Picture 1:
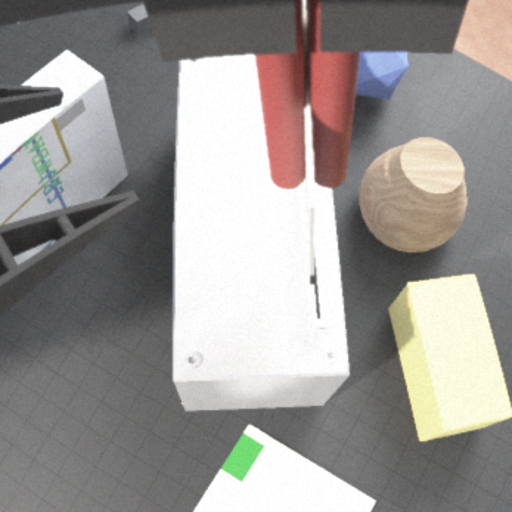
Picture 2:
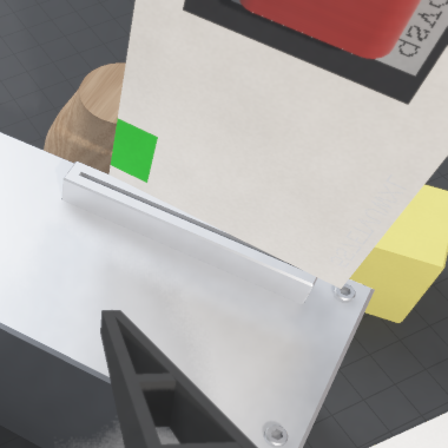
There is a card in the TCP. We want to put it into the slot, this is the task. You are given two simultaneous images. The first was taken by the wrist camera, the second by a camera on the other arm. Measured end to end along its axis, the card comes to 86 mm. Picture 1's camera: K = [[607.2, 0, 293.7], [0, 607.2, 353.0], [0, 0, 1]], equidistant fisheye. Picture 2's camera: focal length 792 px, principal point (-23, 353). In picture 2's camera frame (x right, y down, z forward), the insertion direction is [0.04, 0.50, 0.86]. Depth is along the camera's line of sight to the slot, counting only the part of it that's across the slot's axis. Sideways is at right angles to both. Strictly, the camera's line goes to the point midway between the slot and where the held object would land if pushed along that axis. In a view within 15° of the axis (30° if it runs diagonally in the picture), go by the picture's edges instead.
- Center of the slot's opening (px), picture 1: (311, 232)
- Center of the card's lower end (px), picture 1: (307, 250)
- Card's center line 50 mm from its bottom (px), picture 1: (306, 163)
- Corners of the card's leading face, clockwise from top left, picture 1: (302, 171), (305, 171), (312, 337), (309, 337)
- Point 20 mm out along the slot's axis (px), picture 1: (322, 199)
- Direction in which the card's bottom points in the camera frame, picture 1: [0.02, 0.20, 0.98]
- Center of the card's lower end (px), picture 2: (220, 228)
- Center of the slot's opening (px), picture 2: (188, 219)
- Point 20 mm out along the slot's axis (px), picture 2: (207, 154)
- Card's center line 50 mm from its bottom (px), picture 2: (291, 60)
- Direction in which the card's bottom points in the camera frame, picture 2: [0.07, 0.37, 0.92]
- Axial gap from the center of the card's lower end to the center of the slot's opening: 4.2 mm
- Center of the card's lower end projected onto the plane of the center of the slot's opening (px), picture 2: (216, 240)
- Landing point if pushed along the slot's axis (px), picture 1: (305, 256)
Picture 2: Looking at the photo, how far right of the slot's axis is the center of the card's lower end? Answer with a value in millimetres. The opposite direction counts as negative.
+7.2
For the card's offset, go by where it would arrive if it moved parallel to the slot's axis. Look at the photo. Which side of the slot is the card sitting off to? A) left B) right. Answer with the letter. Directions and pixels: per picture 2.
B
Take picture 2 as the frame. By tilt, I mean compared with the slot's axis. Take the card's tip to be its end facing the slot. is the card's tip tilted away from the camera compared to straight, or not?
yes
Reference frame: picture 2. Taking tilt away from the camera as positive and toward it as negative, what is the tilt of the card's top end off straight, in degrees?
-8°
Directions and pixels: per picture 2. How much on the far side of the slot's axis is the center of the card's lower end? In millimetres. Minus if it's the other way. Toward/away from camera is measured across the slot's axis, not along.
-3.8
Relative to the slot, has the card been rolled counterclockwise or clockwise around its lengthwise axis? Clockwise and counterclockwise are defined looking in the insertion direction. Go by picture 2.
Clockwise
